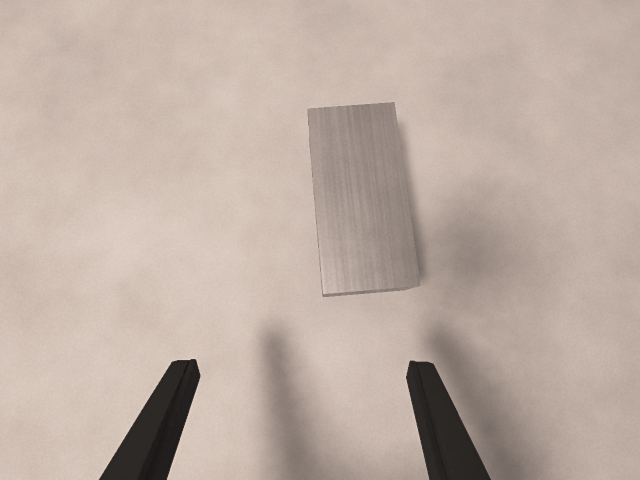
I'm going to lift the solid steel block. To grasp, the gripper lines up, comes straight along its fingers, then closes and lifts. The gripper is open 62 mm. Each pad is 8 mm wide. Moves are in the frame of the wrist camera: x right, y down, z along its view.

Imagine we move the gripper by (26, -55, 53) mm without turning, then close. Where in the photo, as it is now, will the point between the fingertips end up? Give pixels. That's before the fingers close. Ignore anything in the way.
(367, 201)

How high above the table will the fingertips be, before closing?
16 mm

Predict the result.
It's held firmly, and lifts cleanly.

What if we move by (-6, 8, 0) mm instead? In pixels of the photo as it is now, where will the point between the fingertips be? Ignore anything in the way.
(282, 396)
